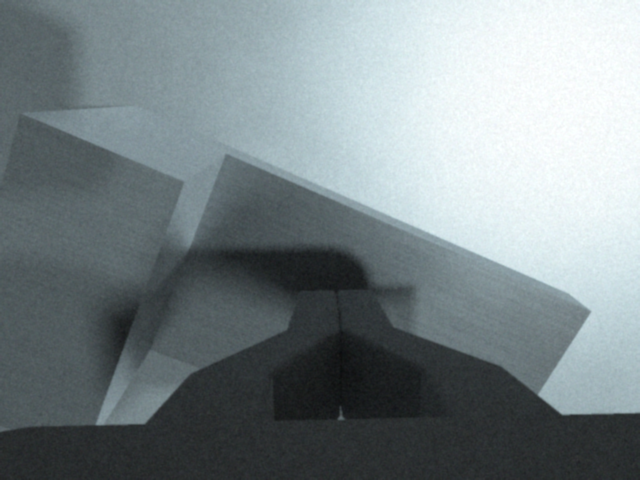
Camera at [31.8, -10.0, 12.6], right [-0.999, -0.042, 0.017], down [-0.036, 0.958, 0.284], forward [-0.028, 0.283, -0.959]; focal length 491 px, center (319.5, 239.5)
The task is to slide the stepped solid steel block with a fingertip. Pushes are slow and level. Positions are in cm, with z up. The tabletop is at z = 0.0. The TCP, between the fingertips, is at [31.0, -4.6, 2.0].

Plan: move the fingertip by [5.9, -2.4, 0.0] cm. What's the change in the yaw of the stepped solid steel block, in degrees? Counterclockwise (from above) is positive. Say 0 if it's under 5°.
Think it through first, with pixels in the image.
The push goes from [336, 331] to [79, 226].
In the image, it goes mostly left.
The center of mass is at [249, 289]. Projected to the push's height, it's at [247, 296].
The push's line passes through the center of mass.
Pushing left, through the center of mass, slides it with almost no turn.
Answer: 0

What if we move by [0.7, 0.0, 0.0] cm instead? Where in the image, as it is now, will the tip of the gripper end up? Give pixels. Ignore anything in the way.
[309, 330]

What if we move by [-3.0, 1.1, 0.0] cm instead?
[456, 375]

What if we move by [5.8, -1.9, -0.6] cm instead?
[95, 240]

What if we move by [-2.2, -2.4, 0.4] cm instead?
[441, 242]
